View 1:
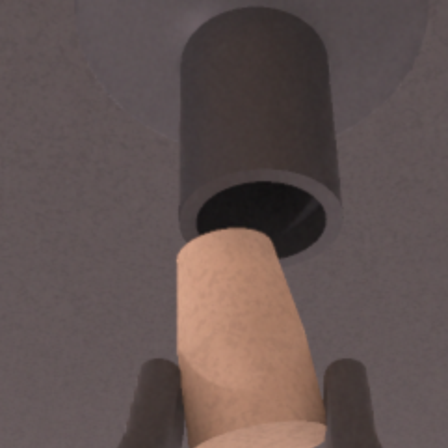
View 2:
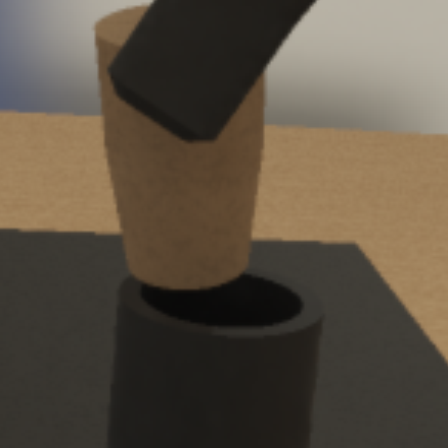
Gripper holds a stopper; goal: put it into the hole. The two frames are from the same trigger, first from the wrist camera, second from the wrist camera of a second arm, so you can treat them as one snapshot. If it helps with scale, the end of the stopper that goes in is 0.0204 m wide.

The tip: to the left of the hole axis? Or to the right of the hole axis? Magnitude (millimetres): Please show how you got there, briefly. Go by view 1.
Tip at [225, 254], hole at [261, 224]
Gap along the axis ≈ 2.3 mm
Pushed straight in, it lands at [225, 243]
Its miss has a component of 37.0 px left
Scale that way ≈ 6.1 px/mm
Offset = 37.0 / 6.1 = 6.1 mm
So: Left, 6.1 mm
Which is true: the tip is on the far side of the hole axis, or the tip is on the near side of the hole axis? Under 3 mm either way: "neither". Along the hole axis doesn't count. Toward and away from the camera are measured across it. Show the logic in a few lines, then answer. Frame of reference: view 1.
View 1: tip at [225, 254], hole at [261, 224]
View 2: tip at [187, 261], hole at [221, 297]
Let g be the gap along the axis, d the offset away from view 1's camera, and s the offset to the right in view 1
s ≈ -6.1 mm
In view 1 it looks 4.7 mm out along the axis: 0.8 g + 0.6 d + 0.02 s = 4.7
In view 2 it looks -4.9 mm across the axis (right is positive): -1.0 d - 0.02 s = -4.9
Solving: g = 2.3 mm, d = 5.0 mm
So: Far side
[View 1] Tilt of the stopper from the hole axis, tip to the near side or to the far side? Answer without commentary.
Near side
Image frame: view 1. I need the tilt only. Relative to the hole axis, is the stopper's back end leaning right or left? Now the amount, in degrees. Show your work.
Tip at [225, 254]
30 mm back along its center line: [256, 426]
If it were straight, that would be at [228, 422]
The difference has a component of 28.3 px right
At about 6.62 px/mm, that's 28.3 / 6.62 = 4.3 mm
Its back end leans asin(4.3 / 30) = 8° that way, so its tip points left
So: Right, 8°
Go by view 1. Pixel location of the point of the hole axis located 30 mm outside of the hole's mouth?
[268, 393]
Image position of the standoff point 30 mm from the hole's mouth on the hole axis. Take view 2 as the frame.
[242, 70]
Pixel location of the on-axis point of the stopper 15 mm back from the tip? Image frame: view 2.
[184, 157]
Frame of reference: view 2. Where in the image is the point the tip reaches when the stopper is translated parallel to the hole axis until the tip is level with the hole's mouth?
[186, 277]
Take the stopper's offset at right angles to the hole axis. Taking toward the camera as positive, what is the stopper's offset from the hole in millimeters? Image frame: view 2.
-6.2 mm
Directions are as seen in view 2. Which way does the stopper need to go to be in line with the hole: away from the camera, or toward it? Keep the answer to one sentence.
It needs to go toward the camera.
